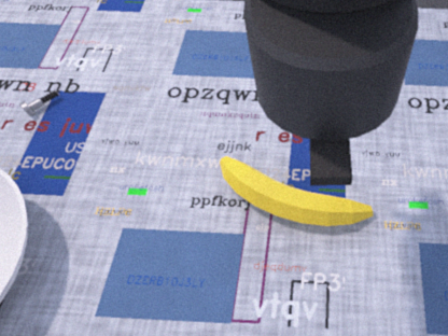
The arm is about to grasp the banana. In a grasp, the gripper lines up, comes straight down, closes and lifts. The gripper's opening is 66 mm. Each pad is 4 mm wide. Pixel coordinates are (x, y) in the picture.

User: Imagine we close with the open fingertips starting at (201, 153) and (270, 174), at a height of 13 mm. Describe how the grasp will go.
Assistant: It slips out as the fingers close.
